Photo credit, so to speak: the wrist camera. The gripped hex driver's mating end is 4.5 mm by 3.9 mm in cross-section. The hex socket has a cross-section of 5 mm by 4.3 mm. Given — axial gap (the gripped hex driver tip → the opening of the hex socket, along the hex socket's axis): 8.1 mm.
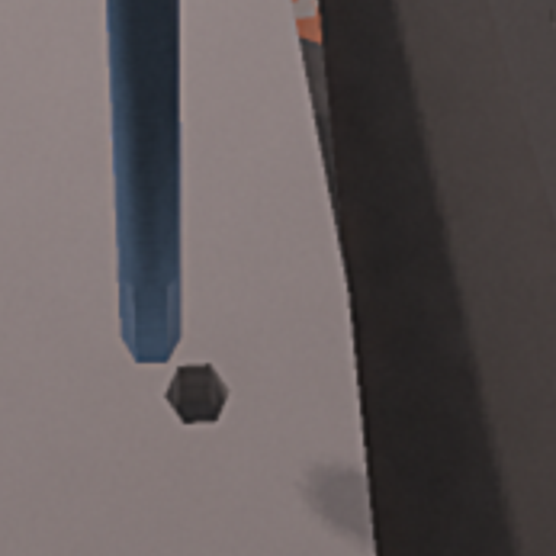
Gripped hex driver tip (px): [151, 338]
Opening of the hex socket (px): [197, 393]
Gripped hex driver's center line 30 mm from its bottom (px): [144, 77]
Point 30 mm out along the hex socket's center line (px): [200, 149]
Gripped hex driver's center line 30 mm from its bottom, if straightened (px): [147, 75]
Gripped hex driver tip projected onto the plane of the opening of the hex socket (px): [152, 397]
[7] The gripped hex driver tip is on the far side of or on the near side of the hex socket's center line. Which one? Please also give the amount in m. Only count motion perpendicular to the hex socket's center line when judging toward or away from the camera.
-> Near side, 0.0004 m
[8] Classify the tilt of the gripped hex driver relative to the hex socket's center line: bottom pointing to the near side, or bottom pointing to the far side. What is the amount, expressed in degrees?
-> 0 degrees
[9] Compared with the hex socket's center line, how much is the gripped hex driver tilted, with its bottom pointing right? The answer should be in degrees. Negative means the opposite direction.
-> 0
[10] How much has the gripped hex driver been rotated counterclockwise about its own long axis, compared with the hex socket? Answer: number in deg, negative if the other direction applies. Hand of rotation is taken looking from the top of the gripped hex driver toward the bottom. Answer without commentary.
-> -4
